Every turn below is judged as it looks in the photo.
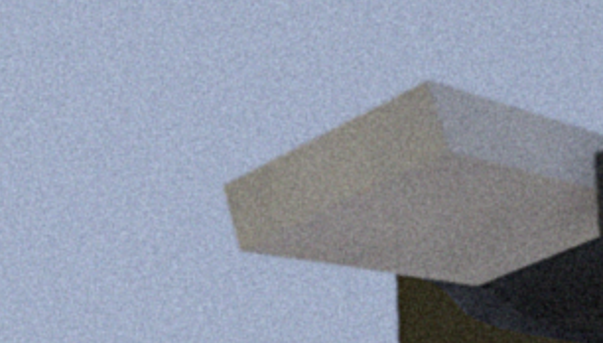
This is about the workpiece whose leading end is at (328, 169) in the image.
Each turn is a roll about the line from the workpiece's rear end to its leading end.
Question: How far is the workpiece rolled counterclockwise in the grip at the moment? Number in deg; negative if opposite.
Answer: 16.6
